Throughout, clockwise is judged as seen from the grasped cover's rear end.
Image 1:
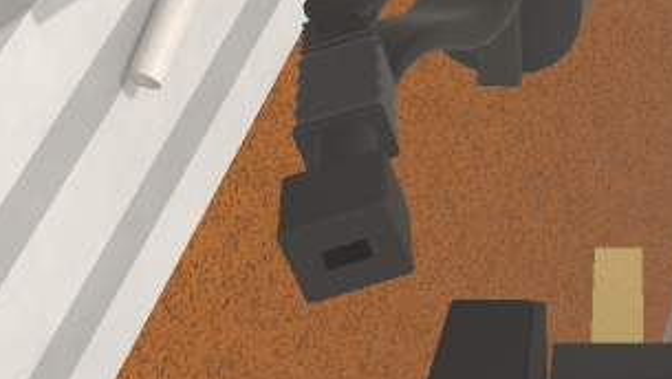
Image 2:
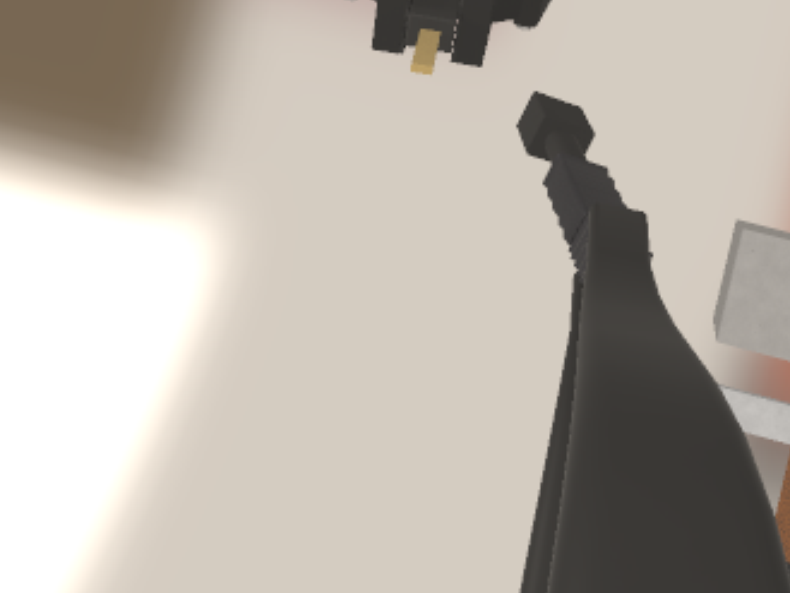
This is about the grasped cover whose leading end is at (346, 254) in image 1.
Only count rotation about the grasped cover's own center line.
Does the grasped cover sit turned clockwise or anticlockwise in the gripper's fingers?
clockwise

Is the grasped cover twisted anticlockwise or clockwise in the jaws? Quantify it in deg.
clockwise, 15°
